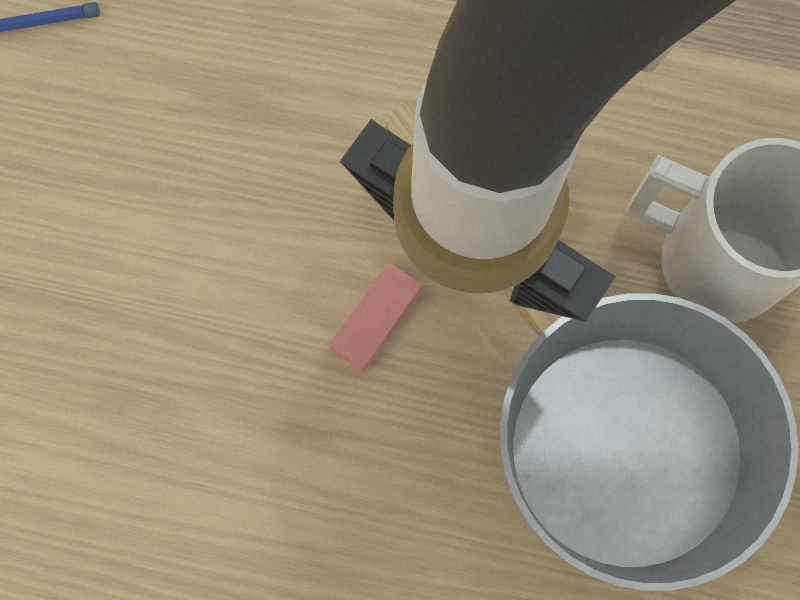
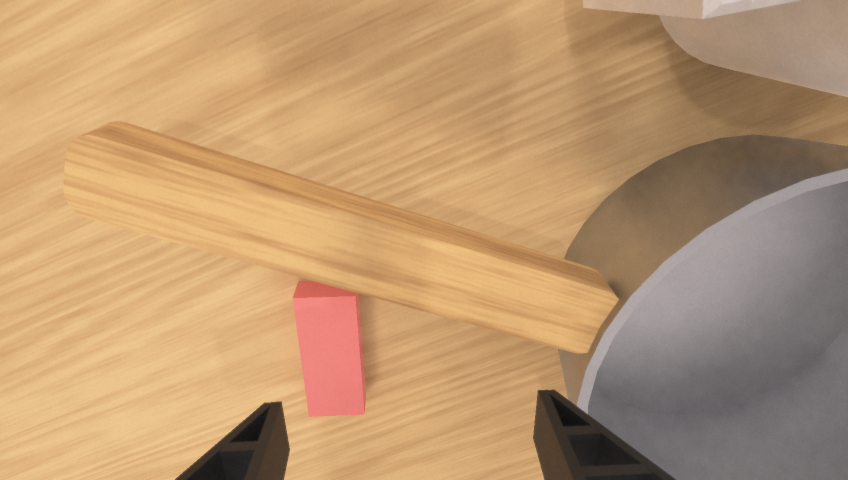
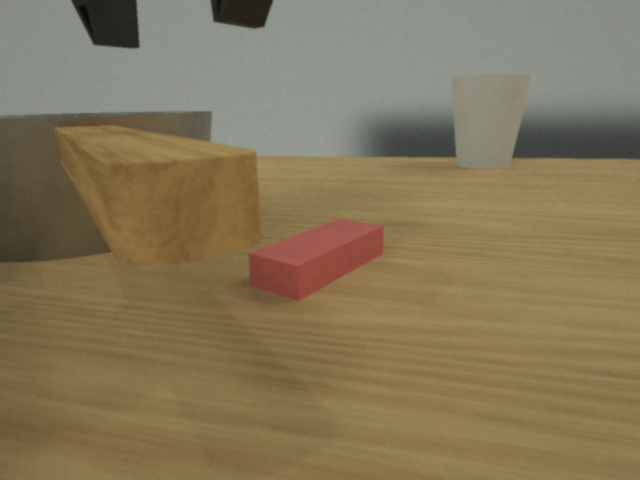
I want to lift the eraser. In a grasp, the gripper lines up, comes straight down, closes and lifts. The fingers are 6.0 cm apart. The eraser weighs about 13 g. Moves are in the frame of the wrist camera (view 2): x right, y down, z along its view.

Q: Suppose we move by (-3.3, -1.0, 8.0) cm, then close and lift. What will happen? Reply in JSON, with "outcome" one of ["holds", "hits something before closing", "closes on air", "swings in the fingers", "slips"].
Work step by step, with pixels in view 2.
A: Open fingertips: (255, 329) and (409, 323)
Their height above the table: 0.7 cm
Way in: clear.
The fingers overlap it by 0.6 cm from their tips.
Width at the pads: 2.2 cm
Once gripped, the pads press on it head-on.
Weight: about 13 g
Center of mass: (332, 350), 1.2 cm horizontally from the middle of where it's gripped
The pads can hold that.
Answer: {"outcome": "holds"}
